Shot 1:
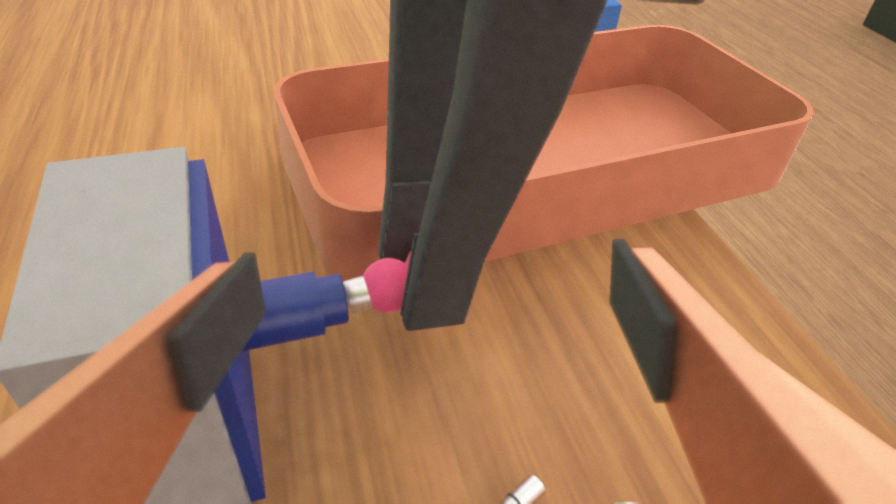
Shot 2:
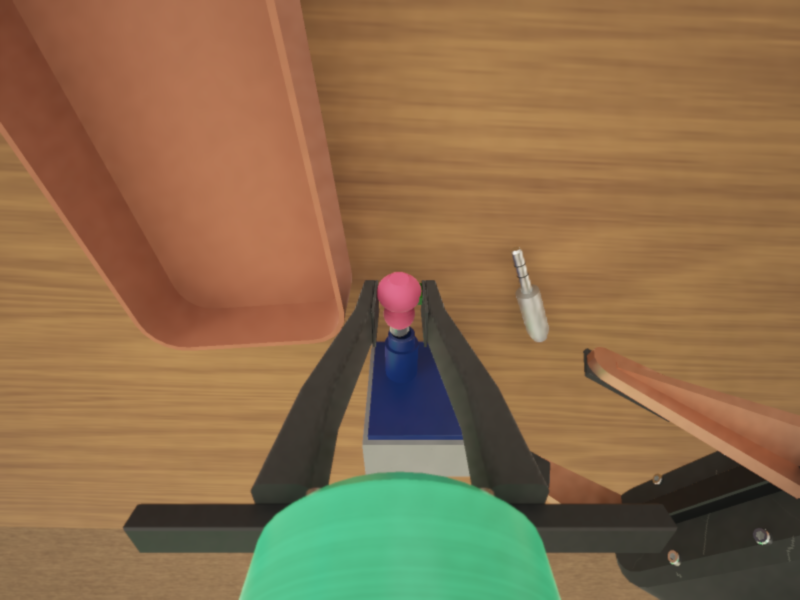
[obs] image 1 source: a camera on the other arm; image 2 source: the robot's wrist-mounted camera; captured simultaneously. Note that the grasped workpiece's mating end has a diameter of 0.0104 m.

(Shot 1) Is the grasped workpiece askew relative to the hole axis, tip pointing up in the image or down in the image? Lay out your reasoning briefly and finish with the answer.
Tip at (347, 298)
10 mm back along its center line: (379, 288)
If it were straight, that would be at (379, 291)
The difference has a component of 3.6 px up in the image
At about 3.29 px/mm, that's 3.6 / 3.29 = 1.1 mm
Its tail end leans asin(1.1 / 10) = 6° that way, so its tip points down in the image
Final answer: down

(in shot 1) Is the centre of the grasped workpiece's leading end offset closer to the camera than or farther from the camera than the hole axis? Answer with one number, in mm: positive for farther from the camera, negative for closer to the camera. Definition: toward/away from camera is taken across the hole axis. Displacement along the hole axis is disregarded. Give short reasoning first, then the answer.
Shot 1: tip at (347, 298), hole at (343, 298)
Shot 2: tip at (399, 329), hole at (401, 332)
Let g be the gap along the axis, d the offset away from shot 1's camera, and s the offset downward in shot 1
s ≈ 0.2 mm
In shot 1 it looks 1.0 mm out along the axis: 1.0 g - 0.09 d = 1.0
In shot 2 it looks -1.3 mm across the axis (right is positive): -0.69 d + 0.72 s = -1.3
Solving: g = 1.2 mm, d = 2.1 mm
Final answer: 2.1

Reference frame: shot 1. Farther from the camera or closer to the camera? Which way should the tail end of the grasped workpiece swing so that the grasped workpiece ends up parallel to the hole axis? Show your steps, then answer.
Tip at (347, 298)
10 mm back along its center line: (379, 288)
If it were straight, that would be at (379, 291)
The difference has a component of 0.6 px closer to the camera
At about 0.5 px/mm, that's 0.6 / 0.5 = 1.2 mm
Its tail end leans asin(1.2 / 10) = 7° that way, so its tip points farther from the camera
Final answer: farther
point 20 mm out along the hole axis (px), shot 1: (408, 285)
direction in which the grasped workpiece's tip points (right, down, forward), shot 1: [-0.95, 0.29, -0.15]
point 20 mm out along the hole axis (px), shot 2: (401, 303)
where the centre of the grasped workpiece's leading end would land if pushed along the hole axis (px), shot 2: (399, 330)
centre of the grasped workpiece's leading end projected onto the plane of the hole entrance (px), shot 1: (343, 298)

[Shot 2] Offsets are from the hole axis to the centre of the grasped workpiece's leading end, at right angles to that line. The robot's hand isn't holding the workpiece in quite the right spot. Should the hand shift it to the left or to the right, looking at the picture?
It should shift it to the right.

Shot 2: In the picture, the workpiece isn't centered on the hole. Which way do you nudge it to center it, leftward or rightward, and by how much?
Rightward, 1.3 mm
